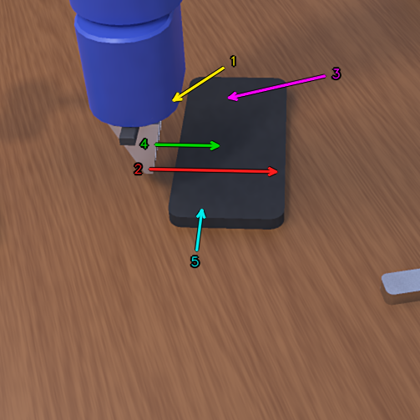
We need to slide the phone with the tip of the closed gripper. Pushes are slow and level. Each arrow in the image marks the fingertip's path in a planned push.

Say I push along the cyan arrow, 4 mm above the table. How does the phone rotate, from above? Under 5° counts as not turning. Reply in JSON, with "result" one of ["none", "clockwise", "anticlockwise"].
{"result": "none"}
